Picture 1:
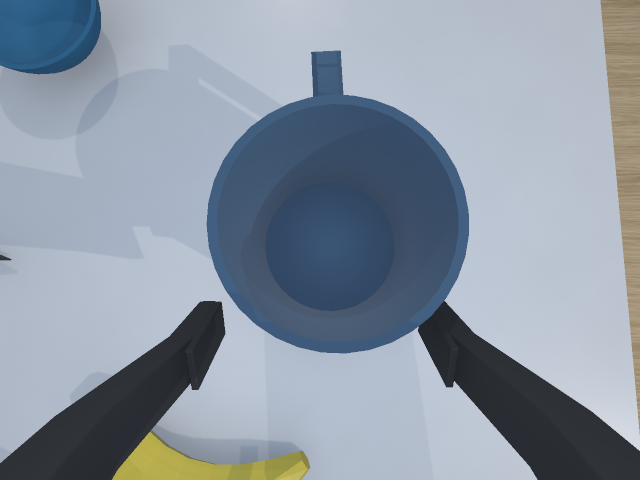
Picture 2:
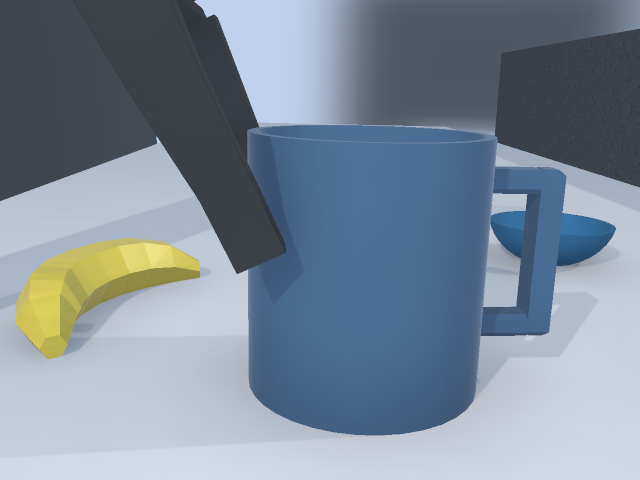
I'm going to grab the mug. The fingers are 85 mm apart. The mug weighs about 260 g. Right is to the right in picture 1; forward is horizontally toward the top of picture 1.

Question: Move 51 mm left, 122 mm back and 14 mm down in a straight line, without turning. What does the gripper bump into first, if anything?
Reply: Nothing
